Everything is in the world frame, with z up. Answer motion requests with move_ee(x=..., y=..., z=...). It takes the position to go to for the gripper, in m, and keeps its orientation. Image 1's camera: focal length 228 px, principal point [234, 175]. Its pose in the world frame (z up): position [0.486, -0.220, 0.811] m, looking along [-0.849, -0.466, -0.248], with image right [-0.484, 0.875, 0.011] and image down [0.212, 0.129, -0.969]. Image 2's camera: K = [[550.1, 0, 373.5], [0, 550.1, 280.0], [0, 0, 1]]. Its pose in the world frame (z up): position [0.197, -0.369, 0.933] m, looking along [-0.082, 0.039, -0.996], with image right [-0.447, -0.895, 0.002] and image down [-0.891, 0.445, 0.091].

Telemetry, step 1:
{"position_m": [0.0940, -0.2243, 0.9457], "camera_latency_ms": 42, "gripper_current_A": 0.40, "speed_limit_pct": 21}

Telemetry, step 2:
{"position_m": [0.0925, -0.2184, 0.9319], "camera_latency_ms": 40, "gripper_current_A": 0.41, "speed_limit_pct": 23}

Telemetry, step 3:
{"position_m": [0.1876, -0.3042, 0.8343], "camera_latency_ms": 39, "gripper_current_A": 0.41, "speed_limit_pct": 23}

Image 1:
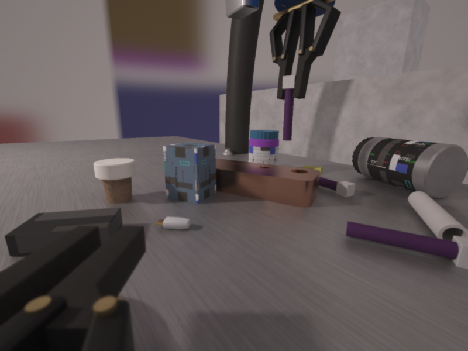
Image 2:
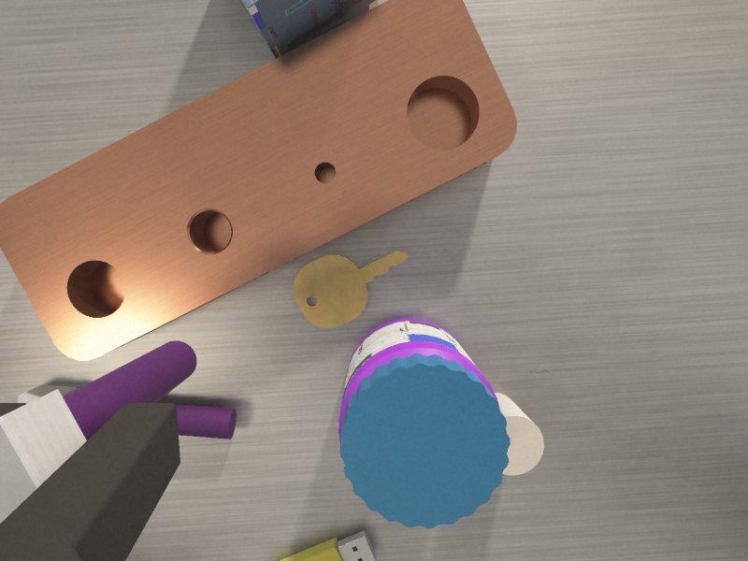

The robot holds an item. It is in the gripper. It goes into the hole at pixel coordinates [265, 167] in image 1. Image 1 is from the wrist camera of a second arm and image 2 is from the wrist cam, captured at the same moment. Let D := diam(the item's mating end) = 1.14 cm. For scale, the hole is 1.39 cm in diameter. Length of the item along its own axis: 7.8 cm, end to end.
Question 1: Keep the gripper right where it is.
move_ee(x=0.1876, y=-0.3042, z=0.8343)

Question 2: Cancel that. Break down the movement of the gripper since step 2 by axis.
[0.0951, -0.0858, -0.0976]

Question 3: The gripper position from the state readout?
[0.1876, -0.3042, 0.8343]
